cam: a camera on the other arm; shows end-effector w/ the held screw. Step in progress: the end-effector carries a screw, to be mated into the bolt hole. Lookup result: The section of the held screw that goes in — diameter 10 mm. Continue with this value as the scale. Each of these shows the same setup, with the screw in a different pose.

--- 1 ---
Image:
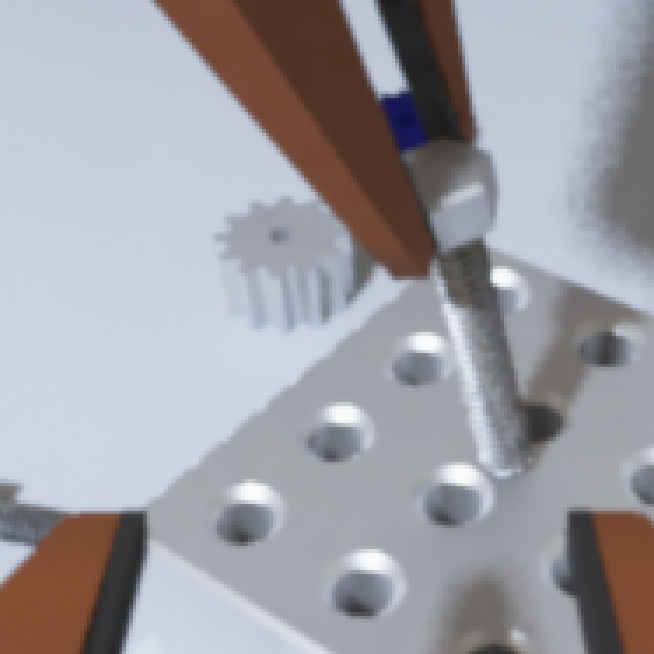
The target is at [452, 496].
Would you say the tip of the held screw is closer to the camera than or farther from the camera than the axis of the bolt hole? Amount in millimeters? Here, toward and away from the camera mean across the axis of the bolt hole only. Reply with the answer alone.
7 mm farther

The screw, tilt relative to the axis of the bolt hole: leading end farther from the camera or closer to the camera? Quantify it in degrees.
3° farther

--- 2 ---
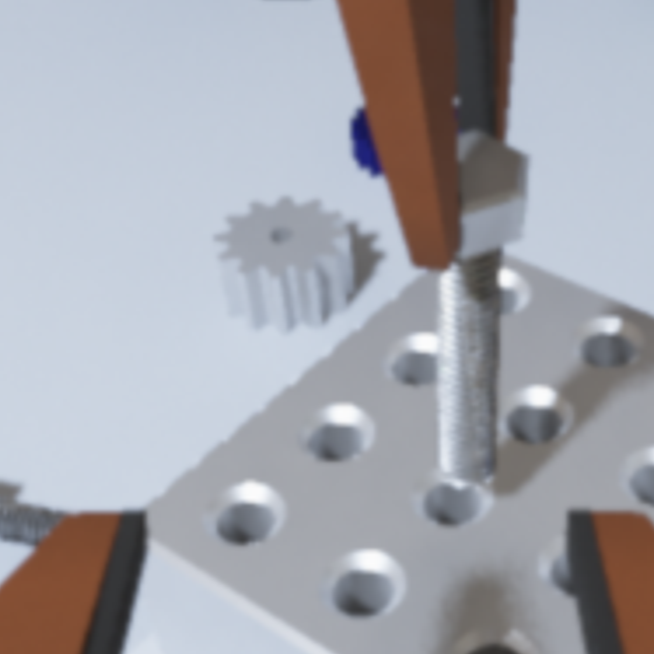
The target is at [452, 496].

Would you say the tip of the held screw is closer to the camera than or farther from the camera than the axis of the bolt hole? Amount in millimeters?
5 mm closer

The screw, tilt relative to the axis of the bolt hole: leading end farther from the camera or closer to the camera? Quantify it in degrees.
6° farther

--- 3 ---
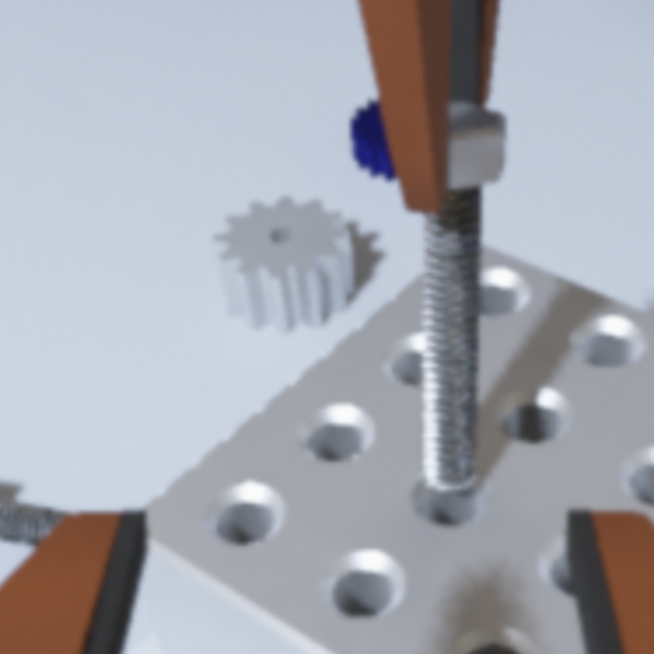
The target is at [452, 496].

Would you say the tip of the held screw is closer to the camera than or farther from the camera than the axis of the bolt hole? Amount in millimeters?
2 mm farther

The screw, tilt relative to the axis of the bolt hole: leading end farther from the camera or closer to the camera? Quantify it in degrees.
15° closer

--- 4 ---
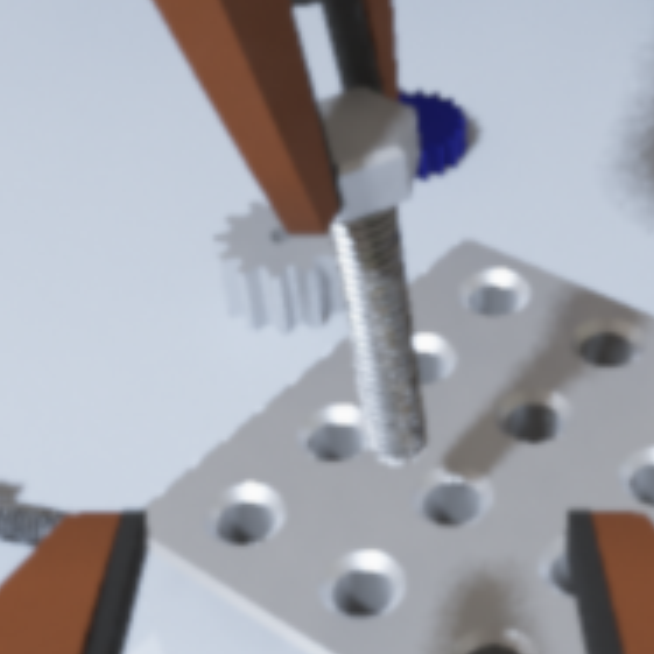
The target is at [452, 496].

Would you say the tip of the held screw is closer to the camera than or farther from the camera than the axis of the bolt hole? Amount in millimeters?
9 mm closer

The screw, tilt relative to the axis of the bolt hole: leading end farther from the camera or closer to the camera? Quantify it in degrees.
7° farther

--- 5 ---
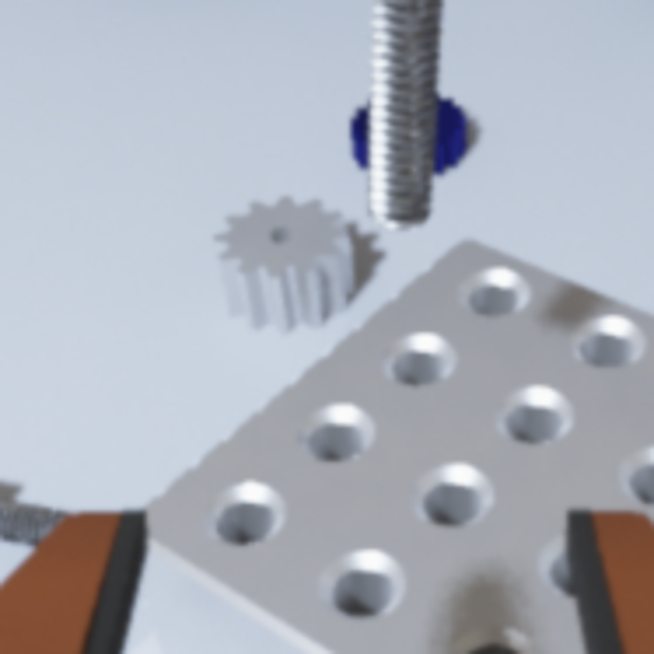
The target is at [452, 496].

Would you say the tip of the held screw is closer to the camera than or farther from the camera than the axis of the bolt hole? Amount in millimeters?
2 mm farther

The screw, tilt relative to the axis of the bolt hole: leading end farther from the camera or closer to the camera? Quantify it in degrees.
4° closer

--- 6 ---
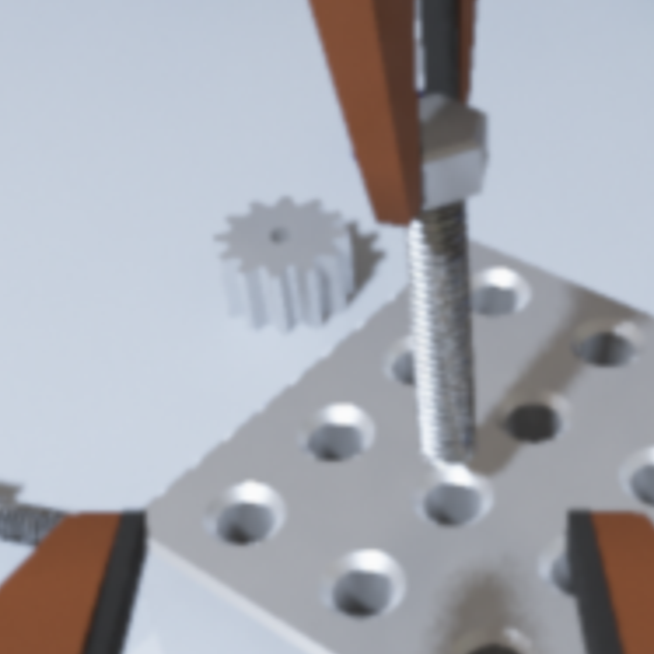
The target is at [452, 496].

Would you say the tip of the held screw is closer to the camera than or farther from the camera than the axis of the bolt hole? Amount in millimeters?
0 mm

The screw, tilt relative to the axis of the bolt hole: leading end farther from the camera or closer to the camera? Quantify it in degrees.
0°

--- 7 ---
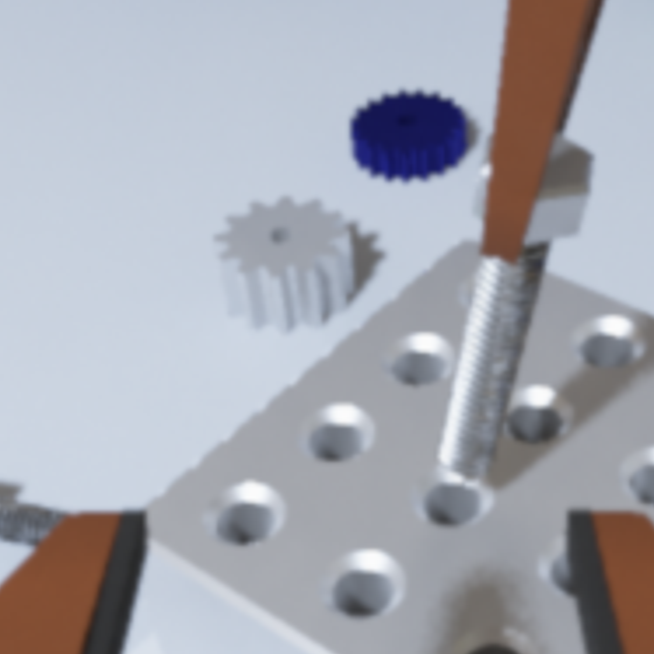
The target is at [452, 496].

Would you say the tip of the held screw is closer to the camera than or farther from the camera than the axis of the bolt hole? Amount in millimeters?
1 mm closer

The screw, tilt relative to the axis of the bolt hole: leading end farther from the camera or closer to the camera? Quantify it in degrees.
4° farther

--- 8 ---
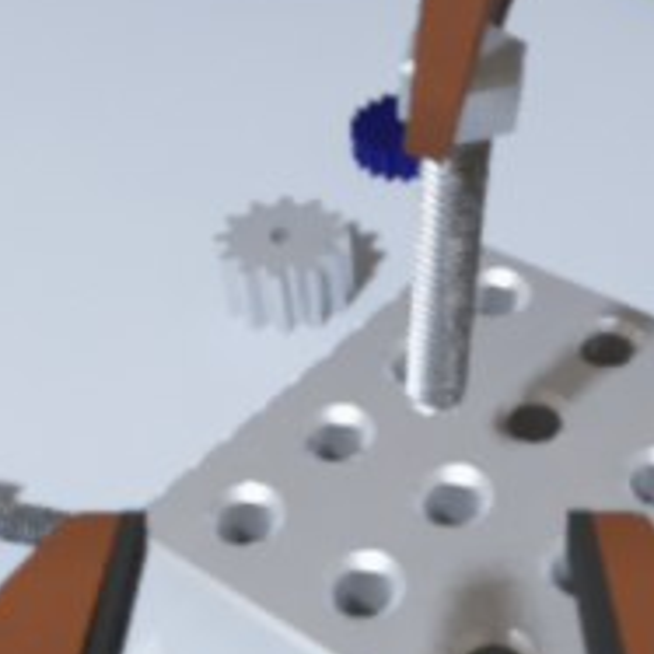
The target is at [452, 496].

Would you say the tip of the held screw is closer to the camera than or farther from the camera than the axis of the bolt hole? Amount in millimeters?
4 mm closer

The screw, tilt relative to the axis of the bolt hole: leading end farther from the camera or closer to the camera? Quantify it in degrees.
5° farther
